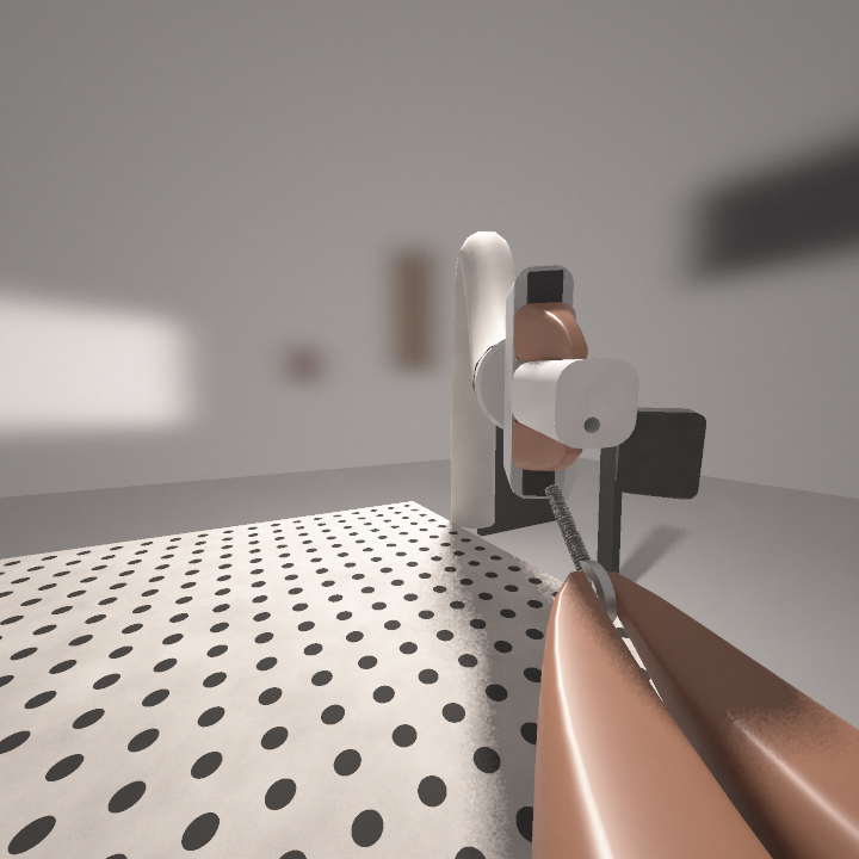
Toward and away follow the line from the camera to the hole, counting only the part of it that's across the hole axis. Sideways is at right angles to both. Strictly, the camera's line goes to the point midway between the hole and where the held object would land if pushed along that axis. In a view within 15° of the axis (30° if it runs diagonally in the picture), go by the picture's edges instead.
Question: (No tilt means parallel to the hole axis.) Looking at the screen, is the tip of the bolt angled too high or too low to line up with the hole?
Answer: Too high
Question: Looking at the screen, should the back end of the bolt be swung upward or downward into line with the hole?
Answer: upward
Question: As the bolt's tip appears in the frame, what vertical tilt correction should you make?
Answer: Tip tilted down
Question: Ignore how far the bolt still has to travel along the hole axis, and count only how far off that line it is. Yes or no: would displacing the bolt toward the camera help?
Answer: No
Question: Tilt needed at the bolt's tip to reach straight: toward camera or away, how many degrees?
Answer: Away, 23°
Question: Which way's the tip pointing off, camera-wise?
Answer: Toward the camera.
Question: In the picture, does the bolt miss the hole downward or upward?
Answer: It misses downward in the picture.
